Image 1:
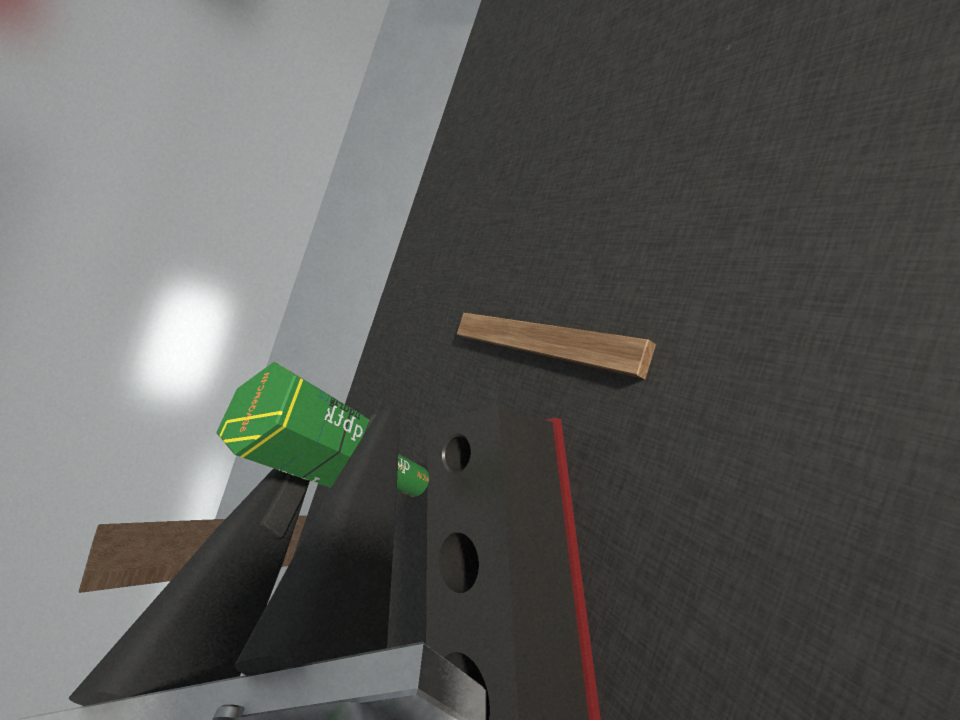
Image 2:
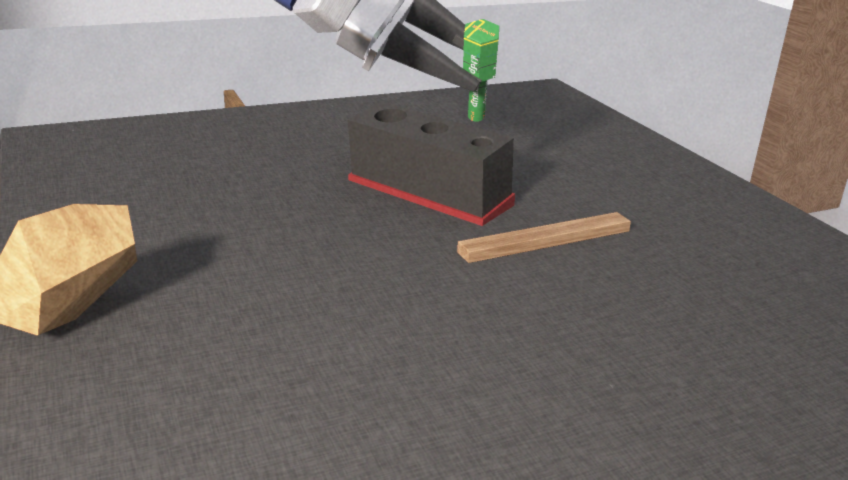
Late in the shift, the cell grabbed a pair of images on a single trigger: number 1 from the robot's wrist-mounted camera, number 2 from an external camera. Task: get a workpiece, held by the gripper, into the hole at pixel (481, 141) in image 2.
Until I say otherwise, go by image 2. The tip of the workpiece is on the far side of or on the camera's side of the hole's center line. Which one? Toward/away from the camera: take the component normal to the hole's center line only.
Far side

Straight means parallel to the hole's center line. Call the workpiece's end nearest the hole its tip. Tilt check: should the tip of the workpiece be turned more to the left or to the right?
right

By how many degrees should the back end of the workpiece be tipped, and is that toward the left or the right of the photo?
2°, toward the left.

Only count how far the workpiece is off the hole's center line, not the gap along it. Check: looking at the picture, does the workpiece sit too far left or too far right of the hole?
Too far left

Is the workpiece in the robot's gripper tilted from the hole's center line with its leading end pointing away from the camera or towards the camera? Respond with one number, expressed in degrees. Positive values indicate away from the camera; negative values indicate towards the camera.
18

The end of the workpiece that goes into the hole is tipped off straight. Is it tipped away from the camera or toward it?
away

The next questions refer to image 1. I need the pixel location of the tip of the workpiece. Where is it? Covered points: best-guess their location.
(417, 481)

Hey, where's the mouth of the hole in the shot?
(455, 453)

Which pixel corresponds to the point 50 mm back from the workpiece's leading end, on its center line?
(339, 444)

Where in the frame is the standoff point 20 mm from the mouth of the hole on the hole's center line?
(425, 449)

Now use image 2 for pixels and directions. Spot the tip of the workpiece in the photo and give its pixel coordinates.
(476, 116)

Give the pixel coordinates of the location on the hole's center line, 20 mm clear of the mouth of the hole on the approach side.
(481, 118)

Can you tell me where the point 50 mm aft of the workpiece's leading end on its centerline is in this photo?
(479, 67)

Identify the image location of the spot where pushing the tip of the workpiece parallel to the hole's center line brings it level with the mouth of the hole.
(476, 132)

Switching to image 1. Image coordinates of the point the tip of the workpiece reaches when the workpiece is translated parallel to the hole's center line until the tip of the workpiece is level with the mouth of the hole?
(439, 482)
